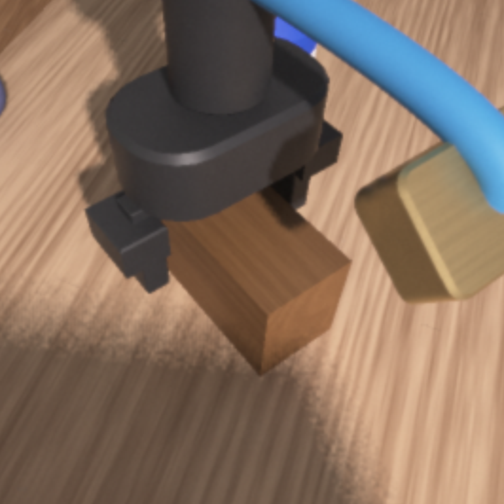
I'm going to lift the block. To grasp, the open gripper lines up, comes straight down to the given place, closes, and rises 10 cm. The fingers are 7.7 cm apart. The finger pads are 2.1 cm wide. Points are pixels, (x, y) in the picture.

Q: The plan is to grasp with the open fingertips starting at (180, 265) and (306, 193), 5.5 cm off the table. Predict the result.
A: It's held firmly, and lifts cleanly.
